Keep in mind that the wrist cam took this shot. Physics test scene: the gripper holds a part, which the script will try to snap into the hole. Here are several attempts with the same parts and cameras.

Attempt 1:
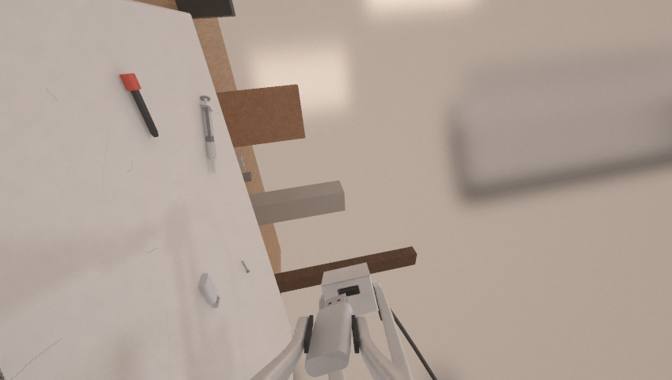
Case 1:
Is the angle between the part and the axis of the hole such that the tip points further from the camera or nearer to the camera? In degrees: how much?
4° nearer

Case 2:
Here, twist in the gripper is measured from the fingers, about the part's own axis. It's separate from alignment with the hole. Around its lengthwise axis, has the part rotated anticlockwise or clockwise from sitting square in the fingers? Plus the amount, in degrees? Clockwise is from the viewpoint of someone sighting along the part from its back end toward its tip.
22° anticlockwise

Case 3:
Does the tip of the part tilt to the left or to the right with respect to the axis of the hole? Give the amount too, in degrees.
4° right

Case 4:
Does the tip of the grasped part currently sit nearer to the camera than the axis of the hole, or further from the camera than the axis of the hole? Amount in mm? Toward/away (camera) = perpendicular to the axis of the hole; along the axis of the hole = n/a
1.3 mm further
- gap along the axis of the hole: 7.7 mm

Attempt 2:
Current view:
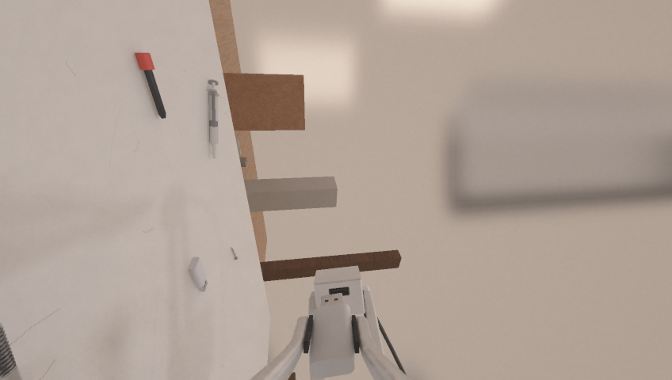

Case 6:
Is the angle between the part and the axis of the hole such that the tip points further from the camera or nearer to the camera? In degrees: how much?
7° nearer

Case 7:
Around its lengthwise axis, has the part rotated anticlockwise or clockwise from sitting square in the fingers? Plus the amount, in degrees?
9° anticlockwise

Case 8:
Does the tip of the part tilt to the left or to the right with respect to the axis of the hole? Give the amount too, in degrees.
1° left

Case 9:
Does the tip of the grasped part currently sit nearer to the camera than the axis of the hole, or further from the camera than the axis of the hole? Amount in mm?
3.8 mm nearer
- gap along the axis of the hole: 15.1 mm
